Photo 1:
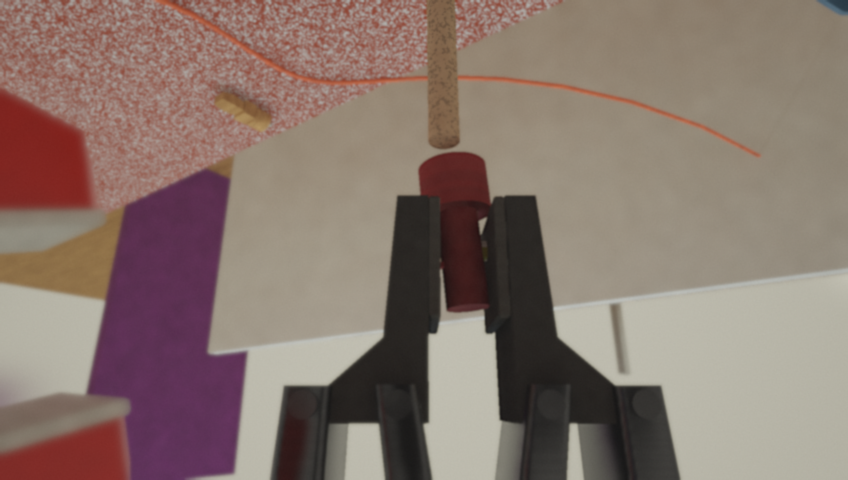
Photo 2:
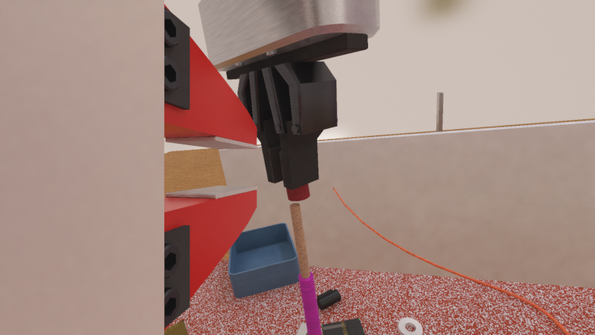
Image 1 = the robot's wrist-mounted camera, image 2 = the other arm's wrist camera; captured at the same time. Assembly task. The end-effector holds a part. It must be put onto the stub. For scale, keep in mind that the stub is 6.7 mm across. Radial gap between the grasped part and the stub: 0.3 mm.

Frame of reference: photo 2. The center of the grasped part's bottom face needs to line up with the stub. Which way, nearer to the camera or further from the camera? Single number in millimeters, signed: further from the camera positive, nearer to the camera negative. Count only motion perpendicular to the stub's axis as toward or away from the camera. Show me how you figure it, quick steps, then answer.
Photo 2: leading end at [299, 197], stub at [294, 205]
Photo 1: leading end at [451, 167], stub at [444, 141]
Let g be the gap along the axis, d the offset away from photo 2's camera, and s the offset to the right in photo 2
s ≈ 3.7 mm
In photo 2 it looks 4.8 mm out along the axis: 0.9 g + 0.43 d - 0.01 s = 4.8
In photo 1 it looks 1.5 mm across the axis (right is positive): 0.79 d - 0.62 s = 1.5
Solving: g = 3.1 mm, d = 4.8 mm
Answer: -4.8

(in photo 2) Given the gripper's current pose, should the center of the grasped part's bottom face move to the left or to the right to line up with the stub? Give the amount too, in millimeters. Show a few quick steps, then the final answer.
Leading end at [299, 197], stub at [294, 205]
Gap along the axis ≈ 3.0 mm
Pushed straight on, it lands at [299, 201]
Its miss has a component of 5.6 px to the right
Scale that way ≈ 1.52 px/mm
Offset = 5.6 / 1.52 = 3.7 mm
Answer: left, 3.7 mm

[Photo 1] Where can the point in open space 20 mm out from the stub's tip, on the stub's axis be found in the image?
[446, 230]

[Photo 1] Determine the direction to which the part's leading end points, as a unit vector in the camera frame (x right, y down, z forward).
[-0.09, -0.95, 0.31]

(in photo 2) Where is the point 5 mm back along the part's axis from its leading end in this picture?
[297, 190]

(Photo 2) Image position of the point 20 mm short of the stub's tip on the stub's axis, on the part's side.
[290, 176]

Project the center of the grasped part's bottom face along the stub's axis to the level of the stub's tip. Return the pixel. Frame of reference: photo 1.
[451, 155]
